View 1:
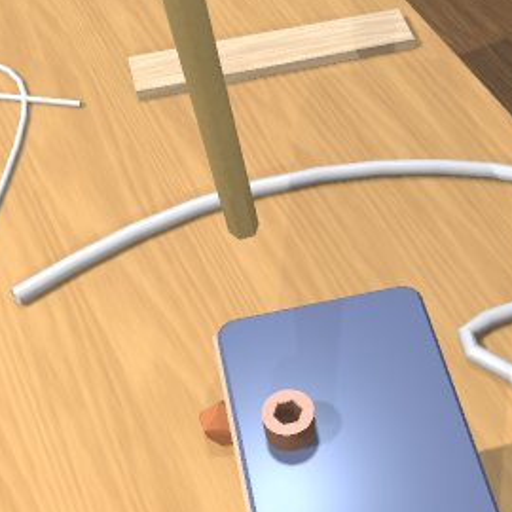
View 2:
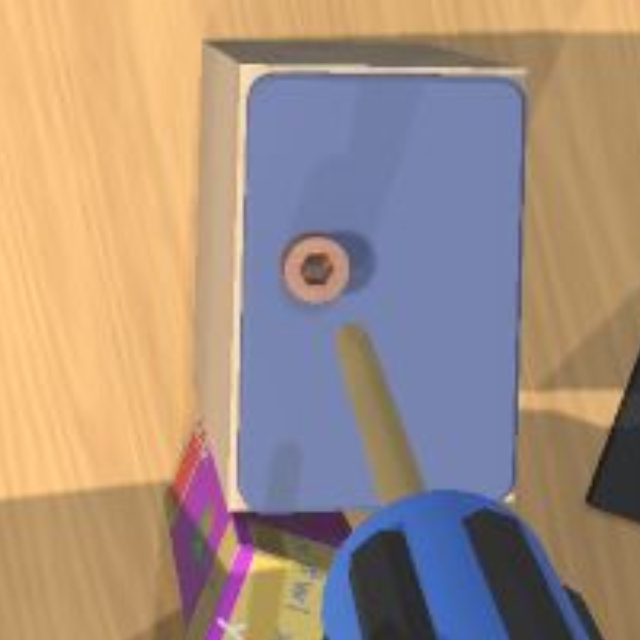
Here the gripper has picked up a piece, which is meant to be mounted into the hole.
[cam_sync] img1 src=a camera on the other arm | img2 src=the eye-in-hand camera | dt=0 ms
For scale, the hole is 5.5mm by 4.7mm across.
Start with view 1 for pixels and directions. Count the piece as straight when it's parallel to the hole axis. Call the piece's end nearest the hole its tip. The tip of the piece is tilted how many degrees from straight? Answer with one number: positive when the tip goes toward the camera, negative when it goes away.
-4°
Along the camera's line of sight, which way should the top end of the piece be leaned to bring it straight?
Away from the camera
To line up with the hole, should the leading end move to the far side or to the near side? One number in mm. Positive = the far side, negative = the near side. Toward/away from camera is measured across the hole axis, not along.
0.1
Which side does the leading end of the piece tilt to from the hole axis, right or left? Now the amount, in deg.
Right, 3 deg
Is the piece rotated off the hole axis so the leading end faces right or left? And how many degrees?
Right, 3 deg
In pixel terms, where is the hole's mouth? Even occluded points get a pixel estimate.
(287, 411)
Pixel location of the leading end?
(244, 228)
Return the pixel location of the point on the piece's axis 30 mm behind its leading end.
(205, 80)
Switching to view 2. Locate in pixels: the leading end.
(351, 337)
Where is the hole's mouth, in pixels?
(317, 270)
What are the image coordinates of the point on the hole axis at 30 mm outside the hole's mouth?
(343, 304)
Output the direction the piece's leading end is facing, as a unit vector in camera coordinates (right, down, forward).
[-0.16, -0.07, 0.98]
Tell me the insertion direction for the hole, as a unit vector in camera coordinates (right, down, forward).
[-0.22, -0.01, 0.98]
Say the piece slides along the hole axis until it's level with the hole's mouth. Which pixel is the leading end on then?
(301, 269)
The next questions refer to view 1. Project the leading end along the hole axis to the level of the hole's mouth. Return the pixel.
(275, 414)
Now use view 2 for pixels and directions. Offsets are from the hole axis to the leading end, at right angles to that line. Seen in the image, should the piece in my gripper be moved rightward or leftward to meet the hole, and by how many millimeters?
Rightward, 2.5 mm
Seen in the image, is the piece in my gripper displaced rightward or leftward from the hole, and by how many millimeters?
Leftward, 2.5 mm
